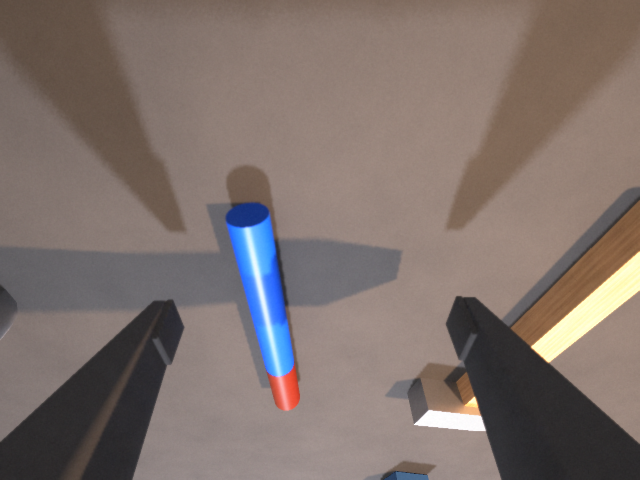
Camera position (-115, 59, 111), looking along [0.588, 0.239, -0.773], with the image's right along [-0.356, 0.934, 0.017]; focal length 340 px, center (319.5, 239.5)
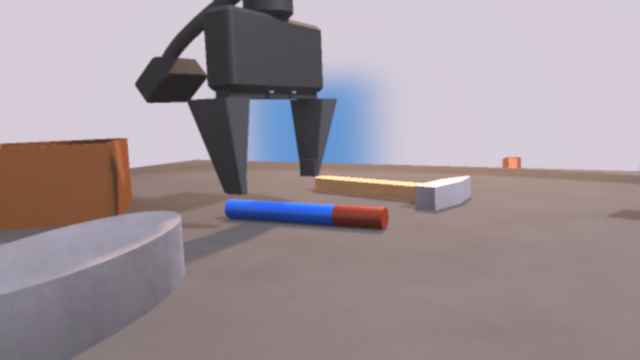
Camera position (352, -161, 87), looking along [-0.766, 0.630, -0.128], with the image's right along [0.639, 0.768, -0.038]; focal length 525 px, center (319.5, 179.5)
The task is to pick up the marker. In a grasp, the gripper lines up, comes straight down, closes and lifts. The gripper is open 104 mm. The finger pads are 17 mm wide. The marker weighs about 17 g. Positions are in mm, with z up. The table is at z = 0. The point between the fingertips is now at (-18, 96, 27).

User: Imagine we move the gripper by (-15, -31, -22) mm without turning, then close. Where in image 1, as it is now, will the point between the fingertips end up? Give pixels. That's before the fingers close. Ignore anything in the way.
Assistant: (252, 224)

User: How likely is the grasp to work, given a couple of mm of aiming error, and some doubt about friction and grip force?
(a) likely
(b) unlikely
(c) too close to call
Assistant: a
